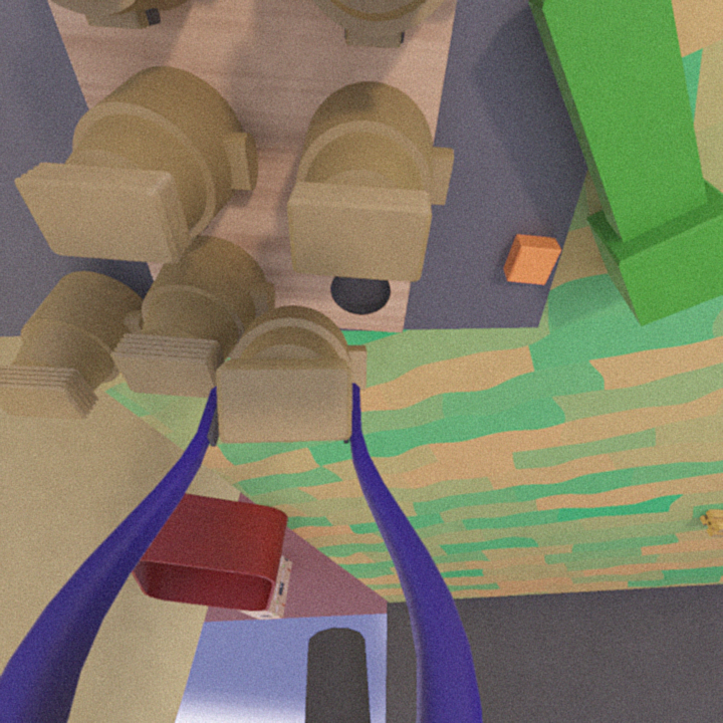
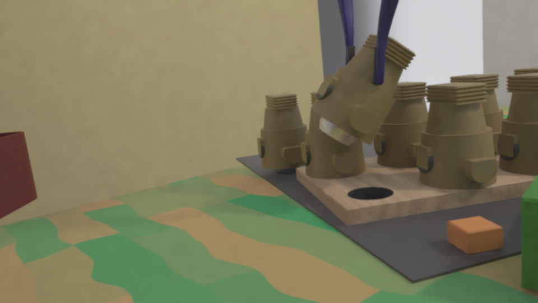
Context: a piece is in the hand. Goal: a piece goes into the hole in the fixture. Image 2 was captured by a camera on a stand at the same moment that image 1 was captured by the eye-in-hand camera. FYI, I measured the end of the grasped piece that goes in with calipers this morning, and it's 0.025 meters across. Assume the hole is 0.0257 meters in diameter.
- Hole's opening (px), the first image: (360, 291)
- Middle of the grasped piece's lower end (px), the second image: (333, 136)

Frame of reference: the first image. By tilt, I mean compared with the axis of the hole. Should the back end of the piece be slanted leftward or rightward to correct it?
It should be slanted leftward.

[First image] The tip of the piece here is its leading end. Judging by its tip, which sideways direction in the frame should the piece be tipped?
Right
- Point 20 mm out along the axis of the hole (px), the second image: (368, 158)
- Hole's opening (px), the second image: (370, 193)

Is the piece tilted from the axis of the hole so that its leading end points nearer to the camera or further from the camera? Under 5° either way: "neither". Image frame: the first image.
Further

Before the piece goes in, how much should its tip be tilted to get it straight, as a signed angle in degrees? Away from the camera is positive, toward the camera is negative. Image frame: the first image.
-36°

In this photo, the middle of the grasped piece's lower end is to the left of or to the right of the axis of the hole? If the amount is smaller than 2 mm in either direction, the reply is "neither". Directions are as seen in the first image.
Left

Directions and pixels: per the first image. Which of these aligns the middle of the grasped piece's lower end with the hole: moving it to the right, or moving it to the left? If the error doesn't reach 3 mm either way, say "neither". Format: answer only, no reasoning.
Right
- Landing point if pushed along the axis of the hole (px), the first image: (307, 308)
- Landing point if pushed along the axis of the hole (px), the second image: (337, 186)
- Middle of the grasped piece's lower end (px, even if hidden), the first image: (295, 358)

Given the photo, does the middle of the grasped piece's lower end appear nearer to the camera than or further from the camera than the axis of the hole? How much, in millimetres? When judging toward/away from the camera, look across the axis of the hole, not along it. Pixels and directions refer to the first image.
Further, 14.4 mm
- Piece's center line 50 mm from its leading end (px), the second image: (379, 63)
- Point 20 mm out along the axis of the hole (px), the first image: (357, 322)
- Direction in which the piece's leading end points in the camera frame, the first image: [-0.12, -0.20, 0.97]
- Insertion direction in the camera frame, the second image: [0.10, 0.98, 0.18]
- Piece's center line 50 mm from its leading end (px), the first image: (288, 391)

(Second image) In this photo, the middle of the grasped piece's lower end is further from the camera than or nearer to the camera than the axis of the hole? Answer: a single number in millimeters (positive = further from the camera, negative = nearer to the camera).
+18.0

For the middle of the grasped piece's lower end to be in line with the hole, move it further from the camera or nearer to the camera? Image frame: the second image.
Nearer
